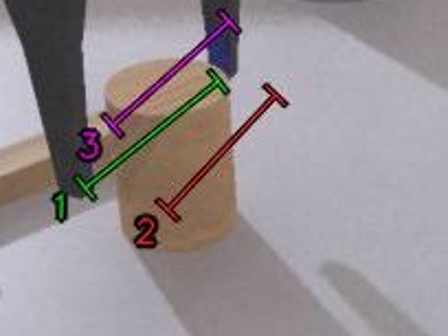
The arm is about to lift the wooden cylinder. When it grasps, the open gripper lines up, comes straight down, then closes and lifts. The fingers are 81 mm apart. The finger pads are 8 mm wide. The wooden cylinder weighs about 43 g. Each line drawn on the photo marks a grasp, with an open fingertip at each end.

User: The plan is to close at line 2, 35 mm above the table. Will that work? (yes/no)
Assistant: no
